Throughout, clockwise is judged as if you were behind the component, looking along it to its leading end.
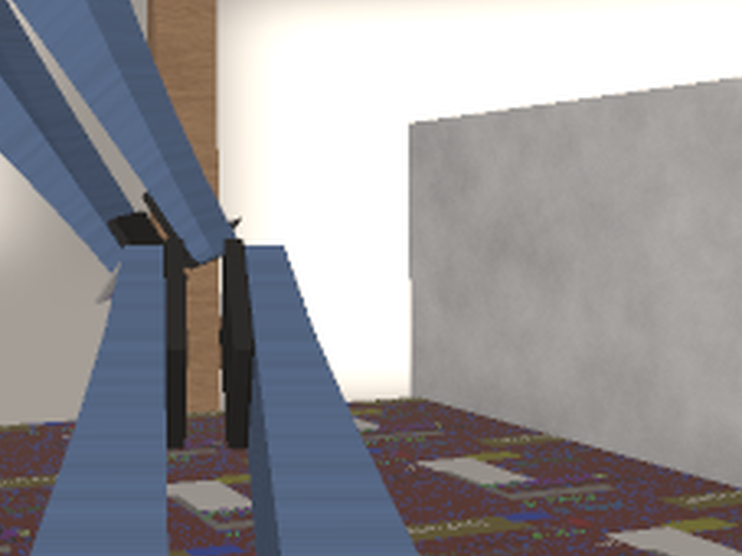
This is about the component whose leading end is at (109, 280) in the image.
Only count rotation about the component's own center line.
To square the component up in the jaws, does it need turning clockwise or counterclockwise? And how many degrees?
20 deg counterclockwise
